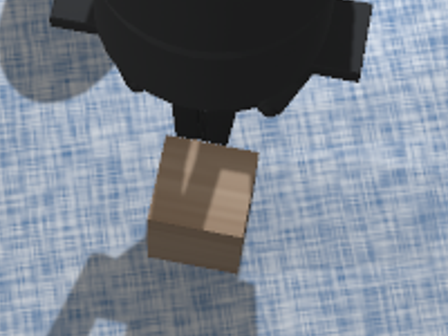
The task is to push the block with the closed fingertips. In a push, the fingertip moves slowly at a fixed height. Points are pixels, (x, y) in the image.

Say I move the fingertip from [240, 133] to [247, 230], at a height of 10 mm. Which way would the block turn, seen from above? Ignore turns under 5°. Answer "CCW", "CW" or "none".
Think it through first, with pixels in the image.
In the image, it goes mostly down.
The center of mass is at [202, 205]. Projected to the push's height, it's at [201, 213].
The push's line passes right of the center of mass.
Pushing down, right of the center of mass, turns it clockwise.
Answer: CW
